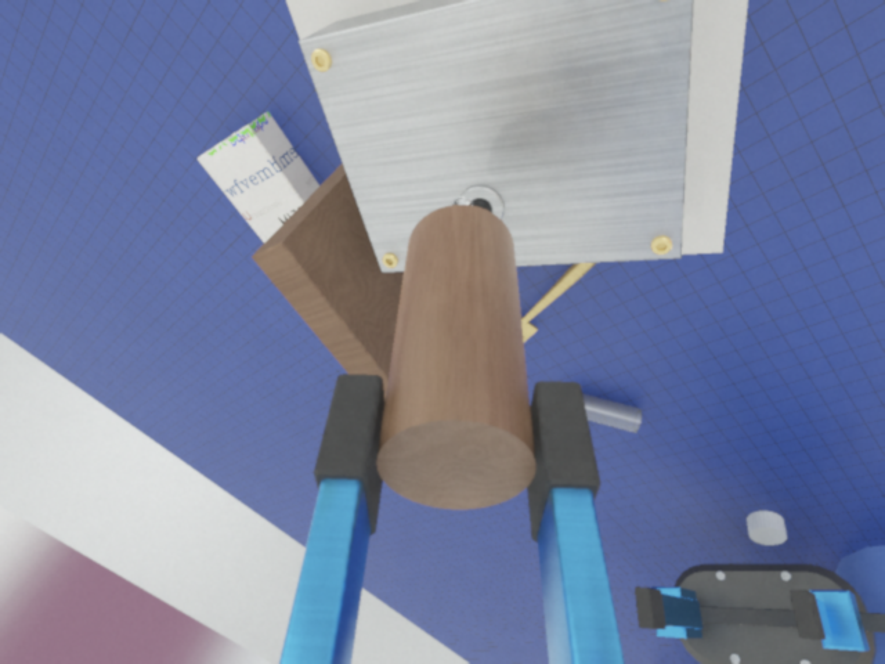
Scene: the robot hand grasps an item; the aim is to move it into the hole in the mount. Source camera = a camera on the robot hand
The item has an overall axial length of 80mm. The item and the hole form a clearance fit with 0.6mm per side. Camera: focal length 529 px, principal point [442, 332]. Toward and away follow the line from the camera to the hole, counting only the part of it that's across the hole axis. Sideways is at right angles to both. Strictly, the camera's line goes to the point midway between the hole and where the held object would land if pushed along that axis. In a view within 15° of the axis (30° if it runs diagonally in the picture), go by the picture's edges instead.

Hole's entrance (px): [480, 209]
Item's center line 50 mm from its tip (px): [458, 336]
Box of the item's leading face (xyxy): [450, 196, 472, 216]
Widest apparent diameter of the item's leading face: 22 px
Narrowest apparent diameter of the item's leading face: 20 px
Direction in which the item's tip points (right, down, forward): [0.04, -0.68, 0.74]
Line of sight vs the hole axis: 31°
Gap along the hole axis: 18 mm
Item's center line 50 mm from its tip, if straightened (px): [399, 328]
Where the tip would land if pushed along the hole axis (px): [477, 176]
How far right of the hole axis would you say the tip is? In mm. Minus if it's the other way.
-5
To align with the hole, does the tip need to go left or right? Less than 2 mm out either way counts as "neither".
Right
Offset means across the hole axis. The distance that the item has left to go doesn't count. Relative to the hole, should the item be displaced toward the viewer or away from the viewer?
Away from the viewer
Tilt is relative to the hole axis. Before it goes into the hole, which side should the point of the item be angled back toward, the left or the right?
It should be angled back toward the right.
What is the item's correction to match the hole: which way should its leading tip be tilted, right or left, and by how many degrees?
Right, 13 degrees
